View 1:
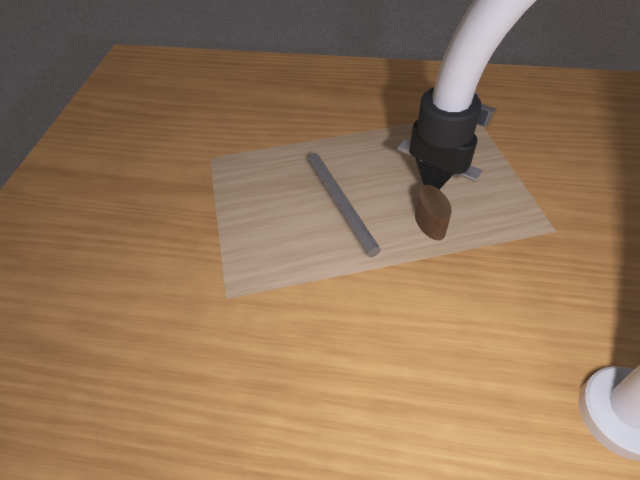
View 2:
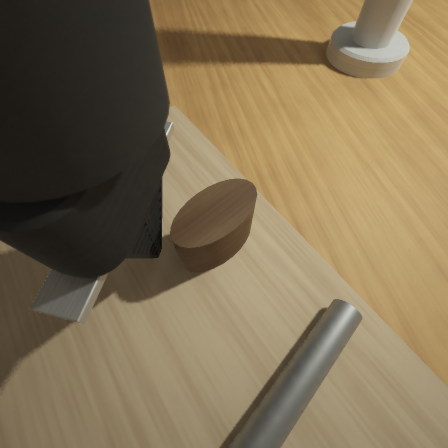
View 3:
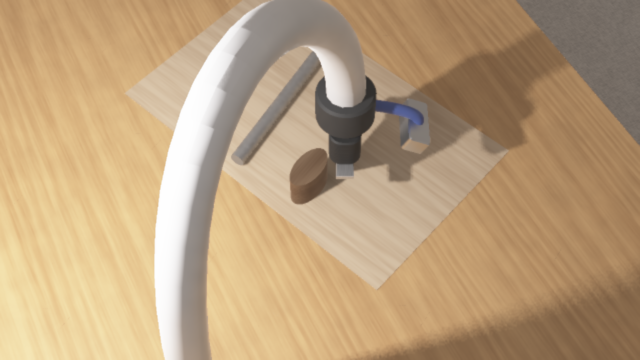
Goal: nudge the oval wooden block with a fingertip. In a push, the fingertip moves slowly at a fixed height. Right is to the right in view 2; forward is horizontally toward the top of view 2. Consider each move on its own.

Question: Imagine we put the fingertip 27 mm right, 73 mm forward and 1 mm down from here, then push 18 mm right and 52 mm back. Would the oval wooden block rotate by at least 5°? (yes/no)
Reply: no

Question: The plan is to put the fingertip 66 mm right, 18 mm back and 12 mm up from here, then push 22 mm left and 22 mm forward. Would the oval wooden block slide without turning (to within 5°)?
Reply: No

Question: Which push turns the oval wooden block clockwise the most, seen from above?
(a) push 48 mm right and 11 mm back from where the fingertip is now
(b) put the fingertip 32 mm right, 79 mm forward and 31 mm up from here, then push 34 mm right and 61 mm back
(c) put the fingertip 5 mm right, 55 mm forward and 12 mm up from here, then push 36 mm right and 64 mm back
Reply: (b)

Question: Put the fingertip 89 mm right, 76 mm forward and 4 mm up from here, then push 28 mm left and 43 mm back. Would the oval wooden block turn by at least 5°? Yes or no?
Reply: No

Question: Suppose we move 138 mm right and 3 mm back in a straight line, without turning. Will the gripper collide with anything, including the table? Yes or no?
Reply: Yes

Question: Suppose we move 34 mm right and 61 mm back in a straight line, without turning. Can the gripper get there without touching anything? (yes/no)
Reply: no
